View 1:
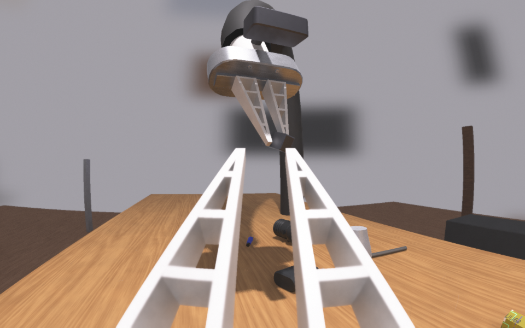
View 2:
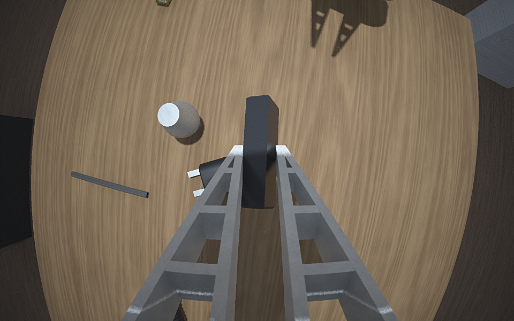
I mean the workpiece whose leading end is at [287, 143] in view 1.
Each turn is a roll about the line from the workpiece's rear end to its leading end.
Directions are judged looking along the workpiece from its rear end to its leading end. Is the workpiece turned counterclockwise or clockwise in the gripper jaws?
Counterclockwise
